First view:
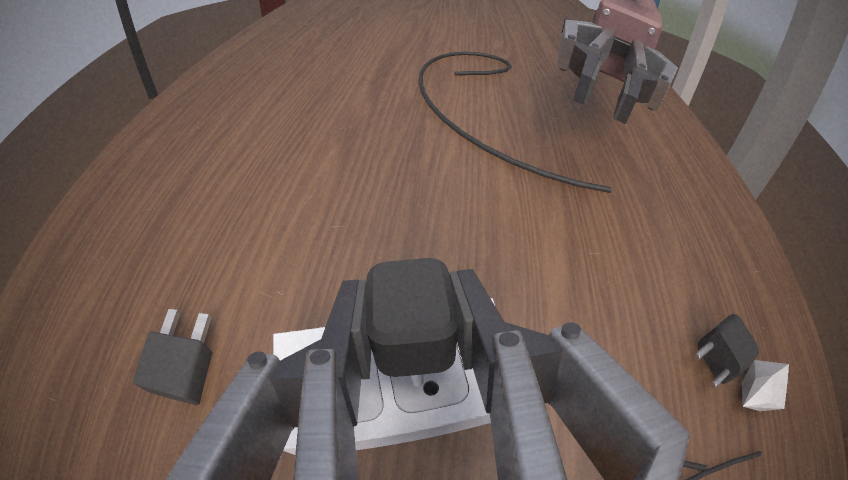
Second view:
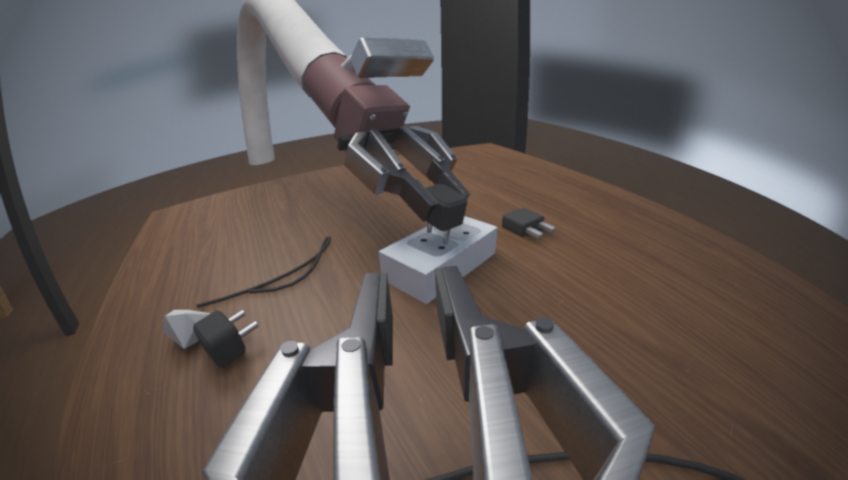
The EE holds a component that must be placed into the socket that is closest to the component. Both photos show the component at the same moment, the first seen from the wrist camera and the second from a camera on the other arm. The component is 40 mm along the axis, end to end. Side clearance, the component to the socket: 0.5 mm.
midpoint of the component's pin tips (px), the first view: (415, 359)
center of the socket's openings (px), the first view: (425, 365)
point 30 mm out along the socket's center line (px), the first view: (428, 334)
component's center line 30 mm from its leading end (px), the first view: (411, 312)
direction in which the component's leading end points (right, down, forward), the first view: [0.04, 0.74, 0.67]
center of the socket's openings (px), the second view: (432, 243)
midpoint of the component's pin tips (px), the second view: (437, 237)
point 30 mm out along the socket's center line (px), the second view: (432, 209)
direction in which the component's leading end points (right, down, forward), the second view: [-0.12, 0.83, 0.55]
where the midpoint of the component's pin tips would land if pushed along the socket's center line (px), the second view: (437, 242)
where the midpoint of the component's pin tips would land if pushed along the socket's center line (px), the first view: (415, 363)

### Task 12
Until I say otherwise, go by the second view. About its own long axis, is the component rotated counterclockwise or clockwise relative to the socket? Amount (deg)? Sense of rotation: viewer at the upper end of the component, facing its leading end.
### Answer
clockwise, 7 degrees

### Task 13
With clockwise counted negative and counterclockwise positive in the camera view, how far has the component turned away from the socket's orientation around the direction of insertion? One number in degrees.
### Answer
-7°

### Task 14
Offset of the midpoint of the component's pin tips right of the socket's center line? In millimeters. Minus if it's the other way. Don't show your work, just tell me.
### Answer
4

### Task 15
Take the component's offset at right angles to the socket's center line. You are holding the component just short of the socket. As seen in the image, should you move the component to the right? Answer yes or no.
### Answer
No

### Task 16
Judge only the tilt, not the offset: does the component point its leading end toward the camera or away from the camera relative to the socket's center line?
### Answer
away

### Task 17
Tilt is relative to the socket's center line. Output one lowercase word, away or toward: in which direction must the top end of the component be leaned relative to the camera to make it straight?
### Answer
away

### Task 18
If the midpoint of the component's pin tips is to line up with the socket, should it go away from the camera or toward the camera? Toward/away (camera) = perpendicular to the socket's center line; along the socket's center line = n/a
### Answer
toward

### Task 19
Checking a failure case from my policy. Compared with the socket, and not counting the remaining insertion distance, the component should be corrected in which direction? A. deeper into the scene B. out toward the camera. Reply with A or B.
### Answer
B

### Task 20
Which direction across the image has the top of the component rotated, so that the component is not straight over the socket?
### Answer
Right

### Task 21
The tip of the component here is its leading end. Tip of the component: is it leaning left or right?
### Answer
Left.

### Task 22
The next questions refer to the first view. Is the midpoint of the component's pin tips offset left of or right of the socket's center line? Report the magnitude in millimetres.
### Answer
left, 4 mm

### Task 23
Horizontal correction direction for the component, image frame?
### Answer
right

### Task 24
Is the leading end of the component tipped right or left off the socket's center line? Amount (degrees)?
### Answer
right, 4 degrees

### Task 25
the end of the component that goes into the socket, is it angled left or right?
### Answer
right
